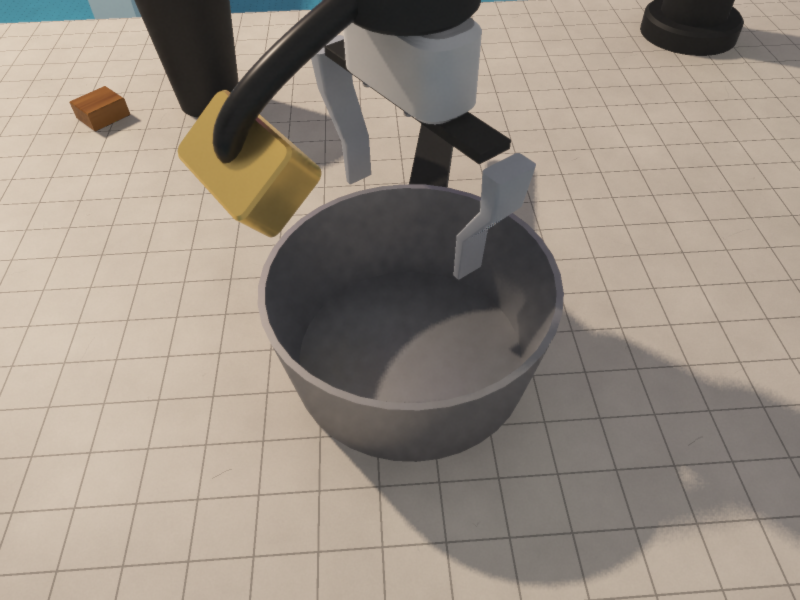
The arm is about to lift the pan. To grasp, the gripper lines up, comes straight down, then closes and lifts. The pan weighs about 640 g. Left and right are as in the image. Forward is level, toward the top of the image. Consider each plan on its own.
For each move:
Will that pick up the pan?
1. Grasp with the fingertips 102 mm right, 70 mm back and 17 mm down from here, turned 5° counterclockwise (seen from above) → No
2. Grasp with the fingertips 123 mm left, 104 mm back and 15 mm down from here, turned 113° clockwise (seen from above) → No
